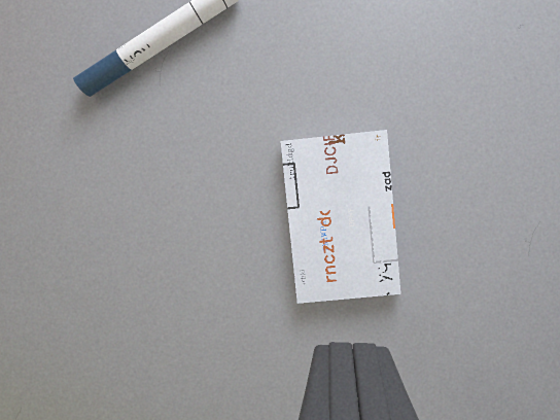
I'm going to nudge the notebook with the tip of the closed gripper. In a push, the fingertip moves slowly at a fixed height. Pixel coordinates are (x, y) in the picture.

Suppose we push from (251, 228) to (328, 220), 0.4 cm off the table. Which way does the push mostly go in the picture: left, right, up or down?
right

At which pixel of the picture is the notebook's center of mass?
(340, 218)

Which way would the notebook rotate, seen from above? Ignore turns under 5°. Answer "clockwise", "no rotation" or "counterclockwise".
no rotation
